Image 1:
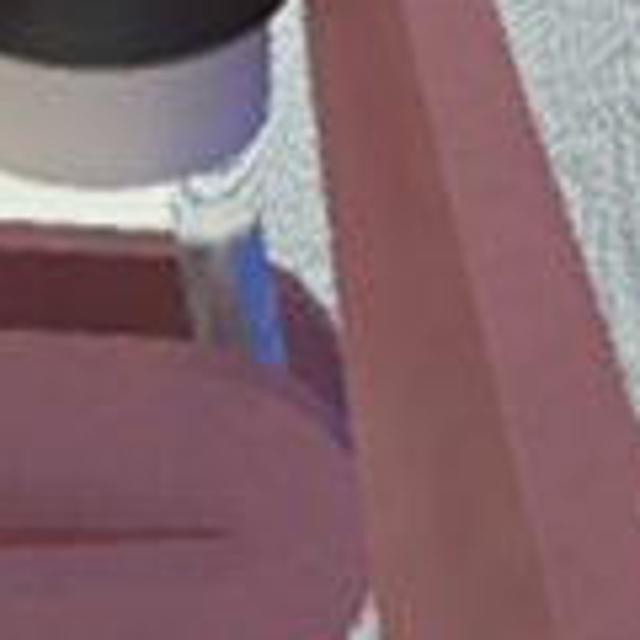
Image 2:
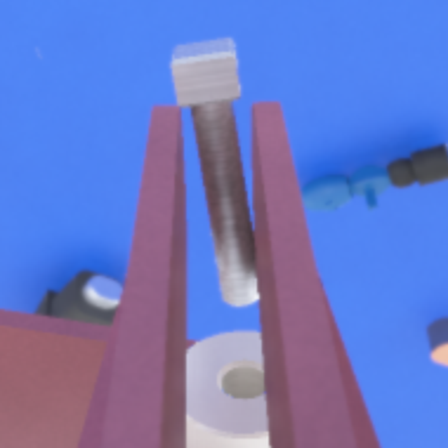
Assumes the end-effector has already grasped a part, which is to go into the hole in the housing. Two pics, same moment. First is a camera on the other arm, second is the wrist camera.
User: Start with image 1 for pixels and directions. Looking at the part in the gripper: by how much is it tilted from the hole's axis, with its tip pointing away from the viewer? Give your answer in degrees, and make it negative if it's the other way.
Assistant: 7

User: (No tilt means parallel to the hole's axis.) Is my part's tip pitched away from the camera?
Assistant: Yes.

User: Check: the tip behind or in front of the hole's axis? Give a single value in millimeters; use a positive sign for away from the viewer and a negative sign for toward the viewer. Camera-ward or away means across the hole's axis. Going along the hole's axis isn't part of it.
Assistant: 0

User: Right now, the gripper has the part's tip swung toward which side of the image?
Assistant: Left

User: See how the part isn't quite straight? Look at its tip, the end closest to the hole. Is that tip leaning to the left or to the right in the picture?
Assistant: Left

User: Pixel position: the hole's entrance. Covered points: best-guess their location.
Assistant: (104, 108)

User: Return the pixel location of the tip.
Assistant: (217, 219)

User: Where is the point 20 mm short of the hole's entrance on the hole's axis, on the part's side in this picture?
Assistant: (107, 405)

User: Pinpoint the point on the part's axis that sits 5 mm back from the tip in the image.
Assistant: (230, 298)

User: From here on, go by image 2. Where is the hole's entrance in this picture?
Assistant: (244, 379)

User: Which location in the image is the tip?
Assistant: (242, 297)

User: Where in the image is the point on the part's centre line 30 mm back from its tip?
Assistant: (205, 67)

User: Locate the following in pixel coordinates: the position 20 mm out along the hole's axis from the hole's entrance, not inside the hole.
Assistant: (241, 242)

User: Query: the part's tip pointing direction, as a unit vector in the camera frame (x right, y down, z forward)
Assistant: [0.16, 0.94, 0.30]

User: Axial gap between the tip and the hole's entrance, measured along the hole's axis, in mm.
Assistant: 7 mm

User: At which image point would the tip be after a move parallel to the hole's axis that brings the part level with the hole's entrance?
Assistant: (243, 344)

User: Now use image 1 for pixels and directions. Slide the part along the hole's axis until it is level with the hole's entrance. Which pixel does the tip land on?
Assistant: (218, 106)
